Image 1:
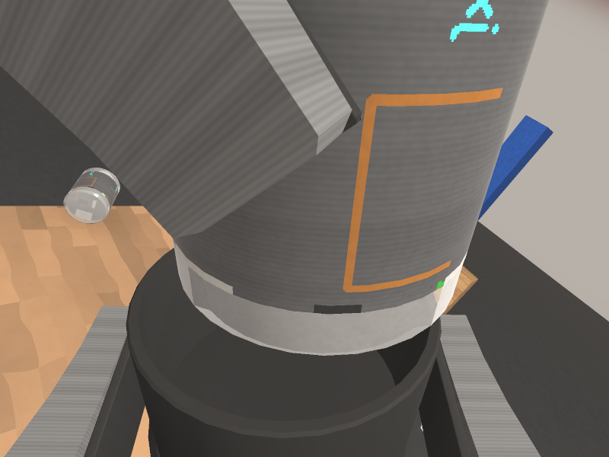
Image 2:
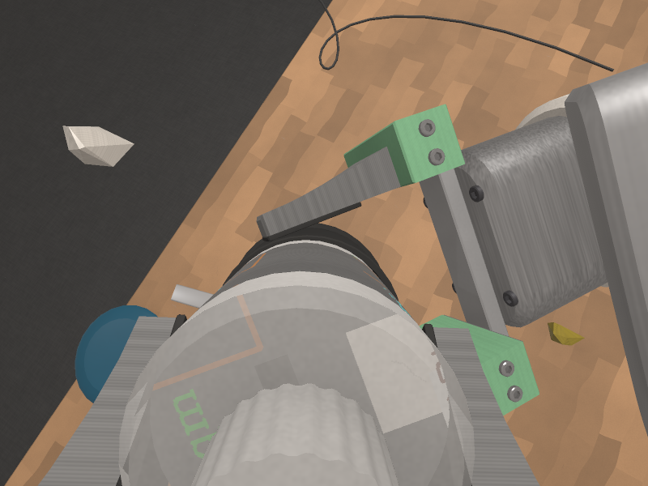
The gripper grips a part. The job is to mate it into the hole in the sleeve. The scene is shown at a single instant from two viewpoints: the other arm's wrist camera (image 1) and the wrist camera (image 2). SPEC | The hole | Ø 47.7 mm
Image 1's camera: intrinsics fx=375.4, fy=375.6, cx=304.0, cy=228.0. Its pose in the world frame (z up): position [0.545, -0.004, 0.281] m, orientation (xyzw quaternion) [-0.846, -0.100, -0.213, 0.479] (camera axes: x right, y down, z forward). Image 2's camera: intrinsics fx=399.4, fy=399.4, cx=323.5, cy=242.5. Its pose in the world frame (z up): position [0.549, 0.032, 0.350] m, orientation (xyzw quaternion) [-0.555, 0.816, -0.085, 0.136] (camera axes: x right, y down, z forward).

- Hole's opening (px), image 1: (287, 288)
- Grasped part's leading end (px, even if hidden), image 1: (315, 259)
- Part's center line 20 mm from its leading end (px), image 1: (324, 135)
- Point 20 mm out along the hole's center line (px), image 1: (290, 181)
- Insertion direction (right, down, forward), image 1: [-0.05, 0.85, 0.52]
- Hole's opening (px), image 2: (307, 330)
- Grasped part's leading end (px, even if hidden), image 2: (306, 322)
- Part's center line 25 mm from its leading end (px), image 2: (304, 363)
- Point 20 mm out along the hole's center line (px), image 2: (306, 360)
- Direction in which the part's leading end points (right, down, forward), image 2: [-0.03, -0.11, 0.99]
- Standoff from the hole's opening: 7.4 mm
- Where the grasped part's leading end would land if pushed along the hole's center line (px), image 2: (306, 314)
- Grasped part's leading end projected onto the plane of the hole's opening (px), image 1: (313, 294)
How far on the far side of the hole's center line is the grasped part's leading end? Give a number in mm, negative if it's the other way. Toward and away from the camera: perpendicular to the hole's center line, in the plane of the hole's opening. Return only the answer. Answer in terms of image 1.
-1.2
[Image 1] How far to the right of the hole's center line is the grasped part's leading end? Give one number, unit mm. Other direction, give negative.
4.4
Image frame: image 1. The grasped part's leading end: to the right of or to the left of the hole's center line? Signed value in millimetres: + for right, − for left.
4.4
